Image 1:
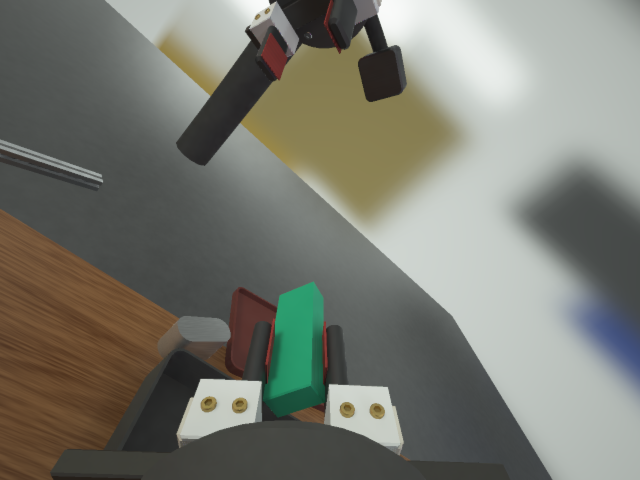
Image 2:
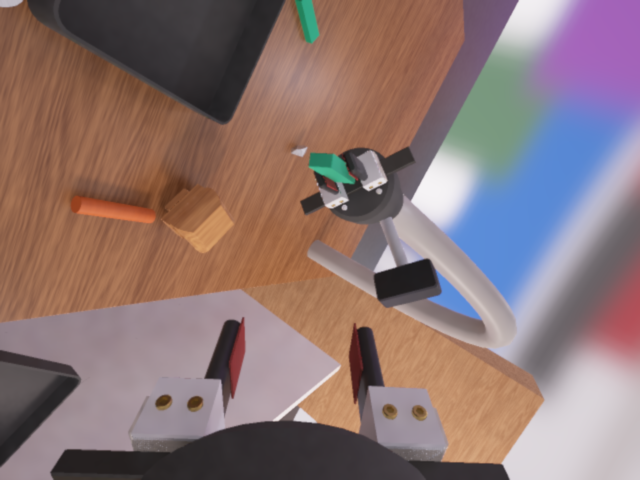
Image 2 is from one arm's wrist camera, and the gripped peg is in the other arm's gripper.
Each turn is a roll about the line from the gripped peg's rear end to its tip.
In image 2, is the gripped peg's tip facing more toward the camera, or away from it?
toward
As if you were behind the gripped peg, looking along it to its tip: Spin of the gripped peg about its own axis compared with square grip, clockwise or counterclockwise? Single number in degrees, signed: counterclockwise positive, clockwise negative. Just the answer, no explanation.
31
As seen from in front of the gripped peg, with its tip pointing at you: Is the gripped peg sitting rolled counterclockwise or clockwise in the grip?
clockwise
